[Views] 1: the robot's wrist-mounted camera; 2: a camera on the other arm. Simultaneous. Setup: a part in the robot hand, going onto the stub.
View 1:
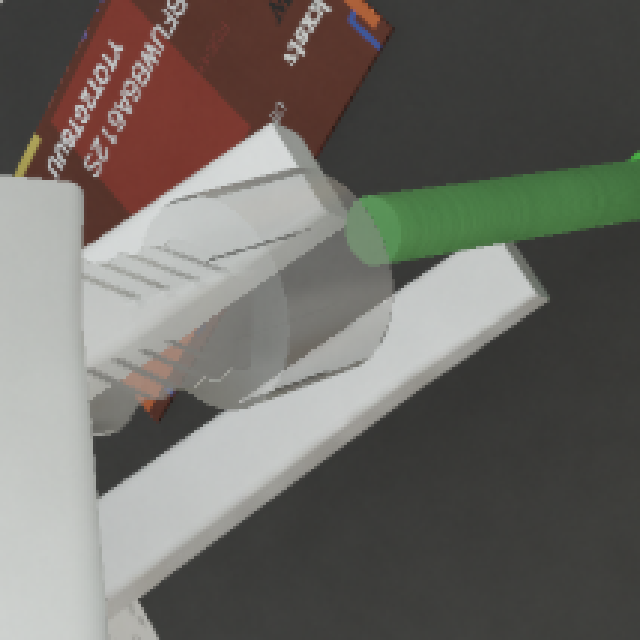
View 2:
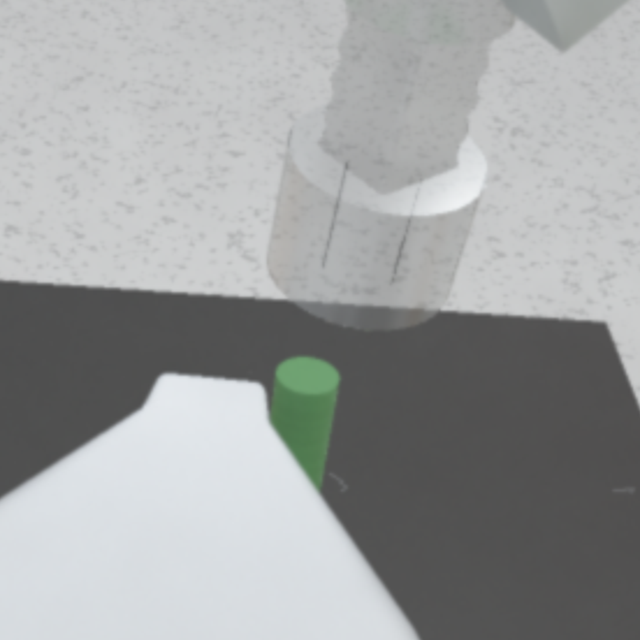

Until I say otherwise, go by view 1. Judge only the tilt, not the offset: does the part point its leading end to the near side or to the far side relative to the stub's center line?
Near side
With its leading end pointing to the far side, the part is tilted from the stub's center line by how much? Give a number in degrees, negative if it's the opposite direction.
-5
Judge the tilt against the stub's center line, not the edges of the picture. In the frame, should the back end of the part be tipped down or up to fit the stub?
up
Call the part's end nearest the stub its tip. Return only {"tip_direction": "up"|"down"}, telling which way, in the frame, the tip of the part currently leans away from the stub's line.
{"tip_direction": "up"}
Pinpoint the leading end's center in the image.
(315, 269)
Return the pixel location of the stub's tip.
(372, 230)
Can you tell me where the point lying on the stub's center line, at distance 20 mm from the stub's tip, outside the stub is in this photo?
(209, 256)
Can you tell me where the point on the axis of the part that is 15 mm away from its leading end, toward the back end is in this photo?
(177, 313)
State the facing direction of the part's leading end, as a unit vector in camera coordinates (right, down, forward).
[0.78, -0.15, 0.61]
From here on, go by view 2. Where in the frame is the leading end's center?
(358, 271)
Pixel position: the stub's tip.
(307, 375)
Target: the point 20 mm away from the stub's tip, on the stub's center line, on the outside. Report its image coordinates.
(338, 173)
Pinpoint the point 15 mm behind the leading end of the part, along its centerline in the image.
(397, 116)
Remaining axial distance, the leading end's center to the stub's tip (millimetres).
10.7 mm
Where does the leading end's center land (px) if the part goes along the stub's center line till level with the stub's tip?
(340, 372)
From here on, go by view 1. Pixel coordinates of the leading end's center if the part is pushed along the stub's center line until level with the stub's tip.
(398, 255)
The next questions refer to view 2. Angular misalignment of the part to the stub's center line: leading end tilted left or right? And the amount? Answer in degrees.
Left, 4°
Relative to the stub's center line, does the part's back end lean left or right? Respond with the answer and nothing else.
Right
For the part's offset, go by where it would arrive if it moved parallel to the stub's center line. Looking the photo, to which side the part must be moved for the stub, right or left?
Left
